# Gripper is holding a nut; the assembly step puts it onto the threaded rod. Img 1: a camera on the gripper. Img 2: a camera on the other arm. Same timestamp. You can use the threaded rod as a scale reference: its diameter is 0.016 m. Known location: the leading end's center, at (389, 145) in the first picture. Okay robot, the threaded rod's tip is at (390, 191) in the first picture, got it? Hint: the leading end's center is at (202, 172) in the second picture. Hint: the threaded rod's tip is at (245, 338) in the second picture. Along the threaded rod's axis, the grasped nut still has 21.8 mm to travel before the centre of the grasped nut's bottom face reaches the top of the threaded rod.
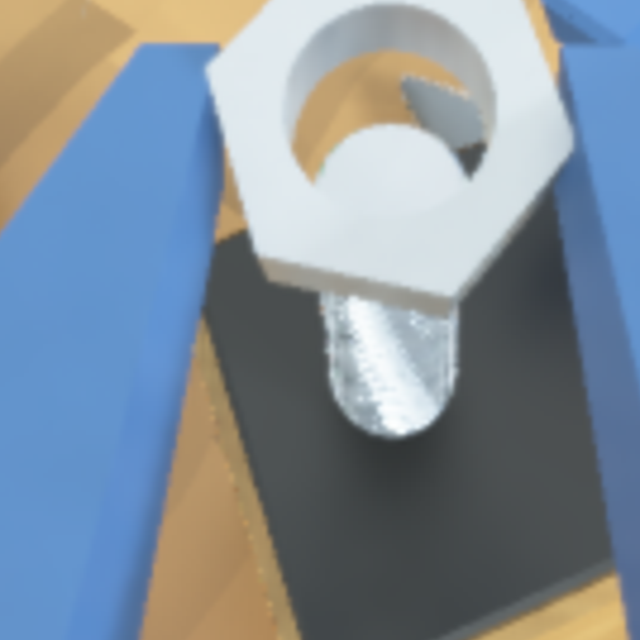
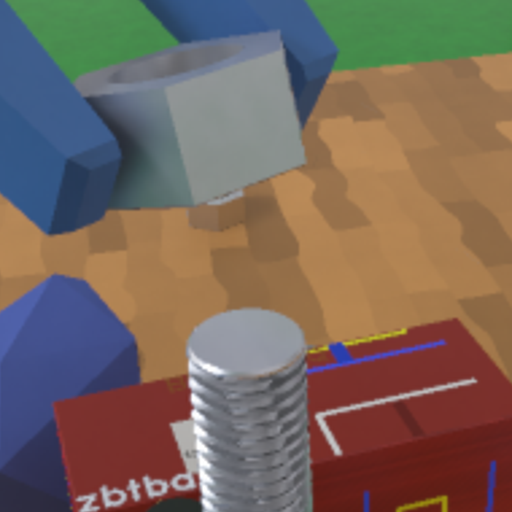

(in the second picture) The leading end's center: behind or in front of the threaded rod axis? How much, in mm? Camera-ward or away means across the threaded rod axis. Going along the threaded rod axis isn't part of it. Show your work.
The second picture: leading end at (202, 172), threaded rod at (245, 338)
The first picture: leading end at (389, 145), threaded rod at (390, 191)
Let g be the gap along the axis, d the offset away from the second picture's camera, and s the offset to the right in the second picture
s ≈ -3.9 mm
In the second picture it looks 20.7 mm out along the axis: 0.83 g + 0.56 d + 0.01 s = 20.7
In the first picture it looks 3.8 mm out along the axis: 0.43 g - 0.69 d + 0.58 s = 3.8
Solving: g = 21.8 mm, d = 4.8 mm
Answer: 4.8 mm behind
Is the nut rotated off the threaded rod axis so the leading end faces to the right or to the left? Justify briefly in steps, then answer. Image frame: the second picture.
Leading end at (202, 172)
10 mm back along its center line: (182, 92)
If it were straight, that would be at (195, 95)
The difference has a component of 13.6 px to the left
At about 8.45 px/mm, that's 13.6 / 8.45 = 1.6 mm
Its back end leans asin(1.6 / 10) = 9° that way, so its leading end points to the right
Answer: right
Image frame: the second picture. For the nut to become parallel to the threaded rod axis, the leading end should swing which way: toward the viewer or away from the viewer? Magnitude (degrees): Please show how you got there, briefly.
If it were straight, the nut would be seen about 65° from end-on
It's seen about 76° from end-on
Its back end leans 76 - 65 = 11° away from the viewer, so its leading end points toward the viewer
Answer: 11° away
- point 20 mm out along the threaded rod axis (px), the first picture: (389, 92)
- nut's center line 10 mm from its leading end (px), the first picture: (389, 117)
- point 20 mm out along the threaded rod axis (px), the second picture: (236, 200)
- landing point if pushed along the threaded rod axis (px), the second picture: (214, 321)
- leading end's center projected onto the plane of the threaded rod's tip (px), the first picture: (390, 250)
